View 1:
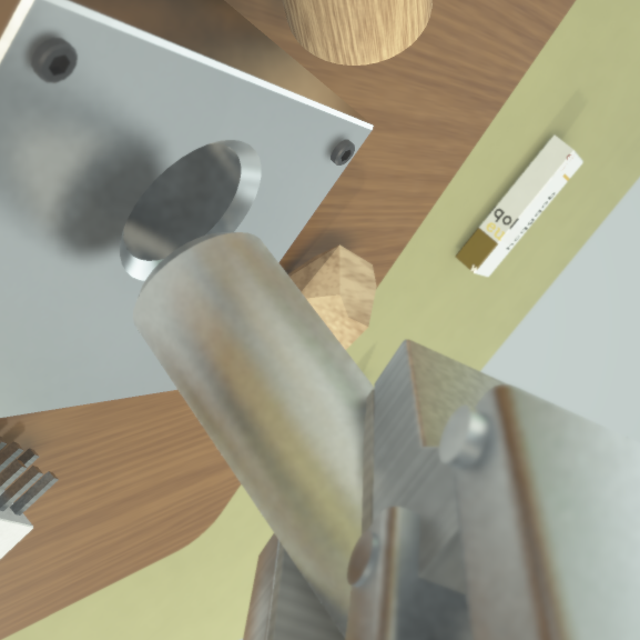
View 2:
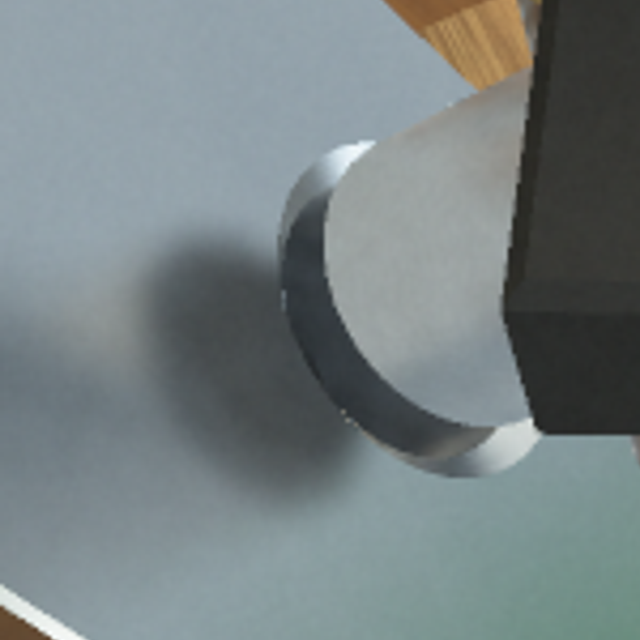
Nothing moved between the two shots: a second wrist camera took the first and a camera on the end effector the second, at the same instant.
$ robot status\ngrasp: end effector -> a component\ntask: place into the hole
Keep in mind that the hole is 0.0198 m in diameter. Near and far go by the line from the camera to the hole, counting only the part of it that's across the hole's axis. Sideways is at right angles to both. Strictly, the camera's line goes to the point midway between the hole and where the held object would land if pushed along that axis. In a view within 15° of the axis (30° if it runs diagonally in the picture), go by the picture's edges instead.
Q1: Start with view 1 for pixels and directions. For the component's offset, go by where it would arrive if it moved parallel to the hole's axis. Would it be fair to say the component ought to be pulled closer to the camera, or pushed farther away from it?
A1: pushed

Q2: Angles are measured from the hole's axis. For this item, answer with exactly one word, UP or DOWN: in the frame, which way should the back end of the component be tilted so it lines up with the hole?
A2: UP

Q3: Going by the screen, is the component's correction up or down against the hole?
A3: The correction is up on the screen.

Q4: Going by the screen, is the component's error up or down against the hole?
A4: The error is down on the screen.
